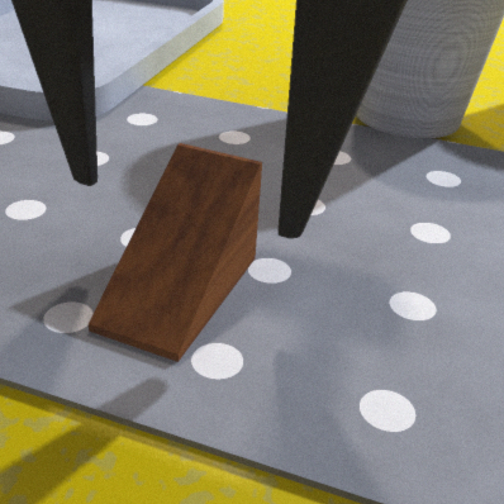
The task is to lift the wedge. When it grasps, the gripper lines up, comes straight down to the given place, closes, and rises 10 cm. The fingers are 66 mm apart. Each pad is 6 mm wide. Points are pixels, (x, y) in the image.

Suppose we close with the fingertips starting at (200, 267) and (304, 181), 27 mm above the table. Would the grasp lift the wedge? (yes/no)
no
